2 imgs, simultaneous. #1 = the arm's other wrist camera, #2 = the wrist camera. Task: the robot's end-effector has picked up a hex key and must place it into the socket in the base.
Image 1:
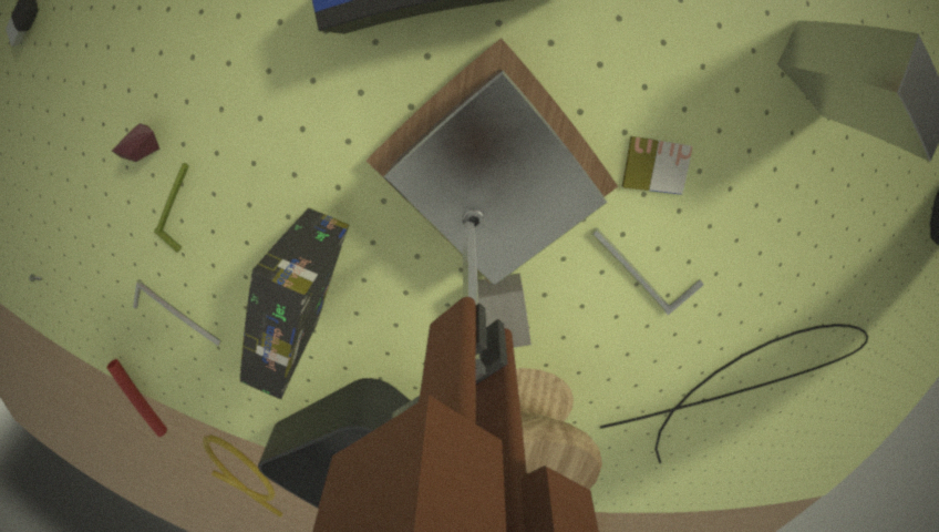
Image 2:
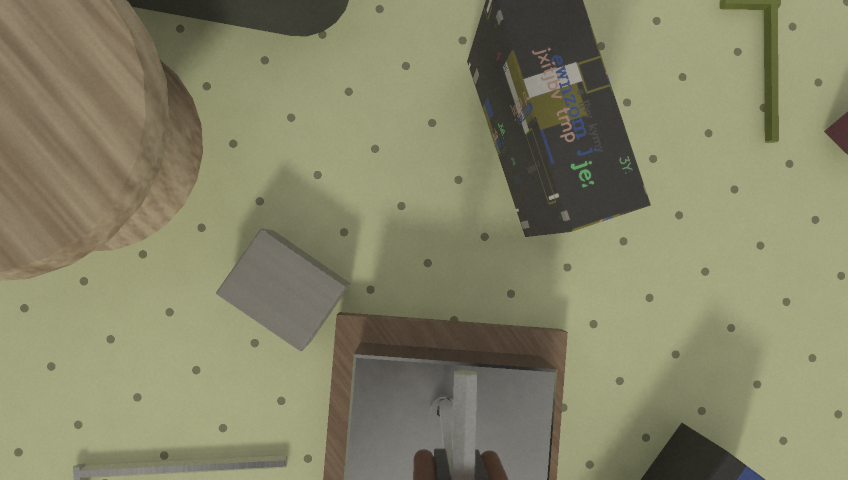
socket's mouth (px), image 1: (473, 221)
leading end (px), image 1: (469, 226)
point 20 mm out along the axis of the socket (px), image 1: (473, 246)
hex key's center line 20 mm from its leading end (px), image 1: (469, 253)
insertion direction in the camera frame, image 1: [0.02, -0.50, 0.86]
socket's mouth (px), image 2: (444, 411)
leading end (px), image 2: (445, 405)
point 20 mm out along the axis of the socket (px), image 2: (449, 432)
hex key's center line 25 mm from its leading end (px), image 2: (449, 433)
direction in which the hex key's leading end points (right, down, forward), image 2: [0.00, 0.01, 1.00]
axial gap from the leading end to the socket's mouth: 2 mm
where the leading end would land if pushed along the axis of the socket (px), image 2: (445, 404)
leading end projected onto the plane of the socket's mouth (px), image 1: (469, 224)
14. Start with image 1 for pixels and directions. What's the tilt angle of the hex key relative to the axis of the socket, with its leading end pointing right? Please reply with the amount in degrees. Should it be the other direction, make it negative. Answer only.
-1.2
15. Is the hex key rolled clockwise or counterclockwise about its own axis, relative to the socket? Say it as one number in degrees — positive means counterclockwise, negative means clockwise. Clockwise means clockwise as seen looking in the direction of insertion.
2.9
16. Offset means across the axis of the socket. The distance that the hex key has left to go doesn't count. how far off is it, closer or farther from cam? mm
farther, 1 mm
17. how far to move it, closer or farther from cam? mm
closer, 1 mm
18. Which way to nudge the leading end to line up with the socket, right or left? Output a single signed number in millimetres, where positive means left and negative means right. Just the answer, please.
-2
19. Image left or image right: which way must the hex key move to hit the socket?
Image right
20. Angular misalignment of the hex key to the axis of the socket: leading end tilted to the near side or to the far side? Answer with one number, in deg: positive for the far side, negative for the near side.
-0.9
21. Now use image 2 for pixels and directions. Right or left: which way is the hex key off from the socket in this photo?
It's off to the right.
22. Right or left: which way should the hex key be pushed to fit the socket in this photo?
It should be pushed to the left.
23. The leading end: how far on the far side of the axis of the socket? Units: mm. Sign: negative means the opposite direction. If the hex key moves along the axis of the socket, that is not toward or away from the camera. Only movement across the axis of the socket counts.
-2
